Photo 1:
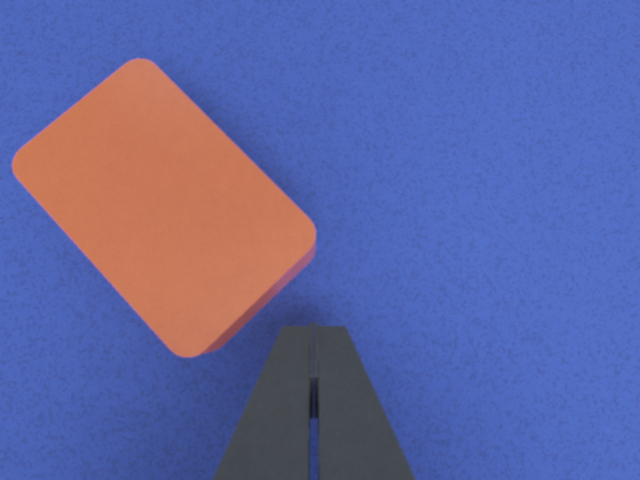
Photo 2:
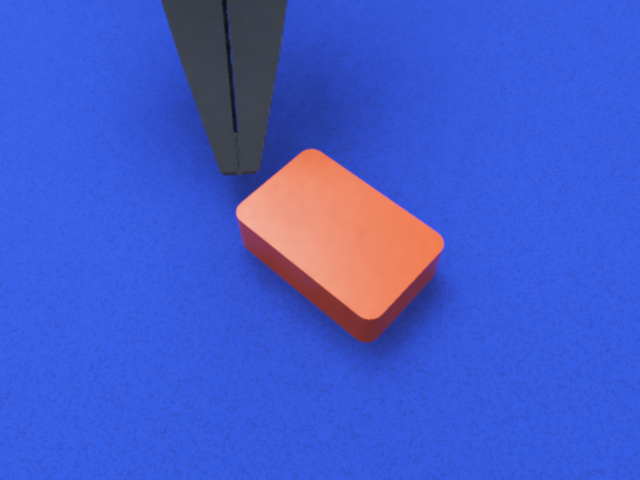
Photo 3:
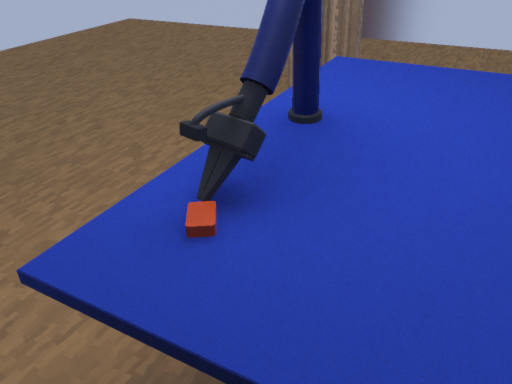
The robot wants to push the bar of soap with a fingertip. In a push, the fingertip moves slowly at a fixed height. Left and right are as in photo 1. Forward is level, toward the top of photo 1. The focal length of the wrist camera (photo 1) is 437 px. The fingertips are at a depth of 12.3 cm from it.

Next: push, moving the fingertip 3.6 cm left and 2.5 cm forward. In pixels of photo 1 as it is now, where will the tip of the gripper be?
[189, 254]

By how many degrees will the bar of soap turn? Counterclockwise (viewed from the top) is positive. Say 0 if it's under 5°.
-13

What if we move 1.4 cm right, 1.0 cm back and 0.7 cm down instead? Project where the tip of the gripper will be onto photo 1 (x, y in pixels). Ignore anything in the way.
[363, 377]

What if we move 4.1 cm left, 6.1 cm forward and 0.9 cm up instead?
[169, 126]

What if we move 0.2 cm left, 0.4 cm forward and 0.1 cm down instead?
[305, 326]

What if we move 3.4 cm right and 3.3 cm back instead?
[439, 469]
